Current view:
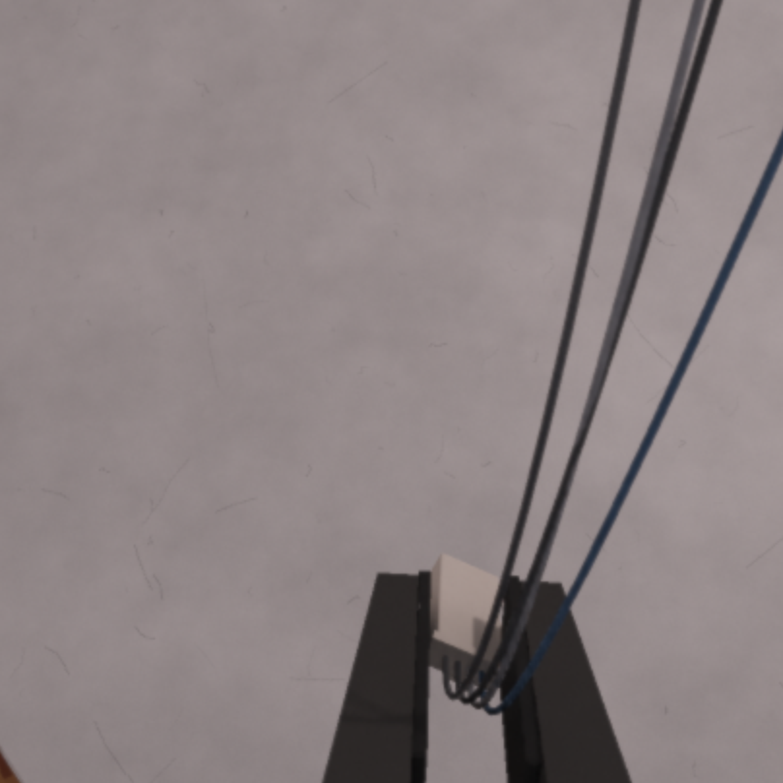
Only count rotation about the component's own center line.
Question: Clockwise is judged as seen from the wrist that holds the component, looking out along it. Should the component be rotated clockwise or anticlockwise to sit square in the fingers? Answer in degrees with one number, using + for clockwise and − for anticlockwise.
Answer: -23
